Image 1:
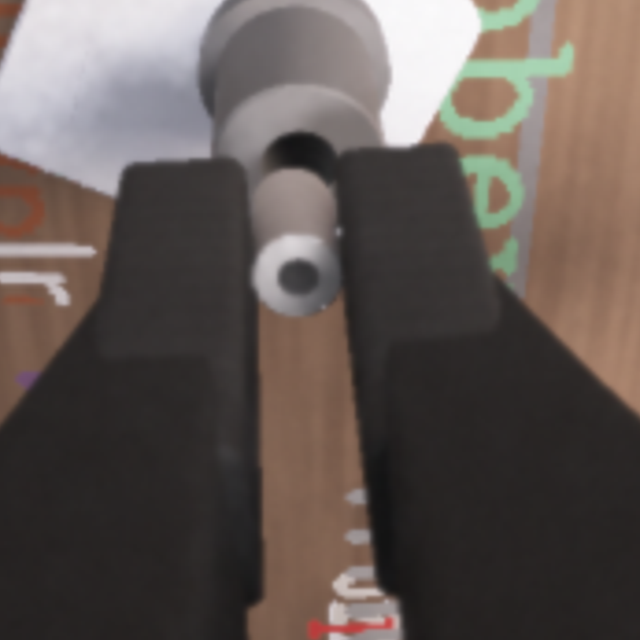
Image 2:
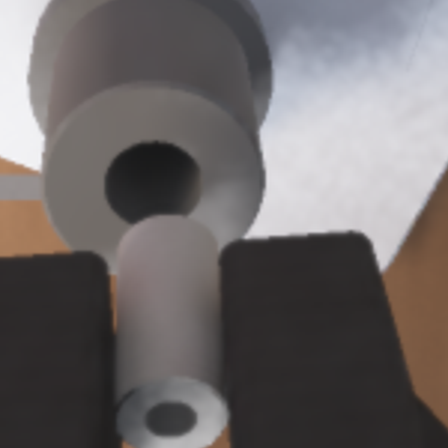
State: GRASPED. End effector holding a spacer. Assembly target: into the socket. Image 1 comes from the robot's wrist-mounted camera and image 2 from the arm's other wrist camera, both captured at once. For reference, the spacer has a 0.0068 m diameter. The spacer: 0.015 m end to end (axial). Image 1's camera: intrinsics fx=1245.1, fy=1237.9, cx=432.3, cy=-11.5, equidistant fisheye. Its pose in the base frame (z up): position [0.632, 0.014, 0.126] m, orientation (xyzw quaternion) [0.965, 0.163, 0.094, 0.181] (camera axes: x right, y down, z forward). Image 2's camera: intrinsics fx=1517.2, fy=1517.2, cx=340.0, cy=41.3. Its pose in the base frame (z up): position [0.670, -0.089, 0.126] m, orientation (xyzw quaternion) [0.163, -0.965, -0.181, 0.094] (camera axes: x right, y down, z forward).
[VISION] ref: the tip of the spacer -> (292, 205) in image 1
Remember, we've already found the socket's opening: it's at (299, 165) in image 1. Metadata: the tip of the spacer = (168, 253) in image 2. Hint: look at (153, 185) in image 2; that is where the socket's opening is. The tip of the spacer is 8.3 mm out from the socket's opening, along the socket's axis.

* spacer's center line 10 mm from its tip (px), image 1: (296, 251)
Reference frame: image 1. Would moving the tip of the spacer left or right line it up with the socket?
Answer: right
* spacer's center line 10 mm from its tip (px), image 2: (170, 360)
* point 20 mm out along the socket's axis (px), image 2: (157, 340)
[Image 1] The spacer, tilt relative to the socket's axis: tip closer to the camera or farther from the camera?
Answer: farther
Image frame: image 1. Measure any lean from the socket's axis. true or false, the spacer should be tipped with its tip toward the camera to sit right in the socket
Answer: true
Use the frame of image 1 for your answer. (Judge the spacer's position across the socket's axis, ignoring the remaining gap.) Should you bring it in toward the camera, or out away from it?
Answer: Out away from it
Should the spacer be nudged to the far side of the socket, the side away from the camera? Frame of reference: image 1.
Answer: Yes
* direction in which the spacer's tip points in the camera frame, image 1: [-0.14, -0.19, 0.97]
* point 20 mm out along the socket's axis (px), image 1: (307, 294)
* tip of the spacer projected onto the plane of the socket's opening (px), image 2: (166, 195)
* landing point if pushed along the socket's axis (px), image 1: (289, 157)
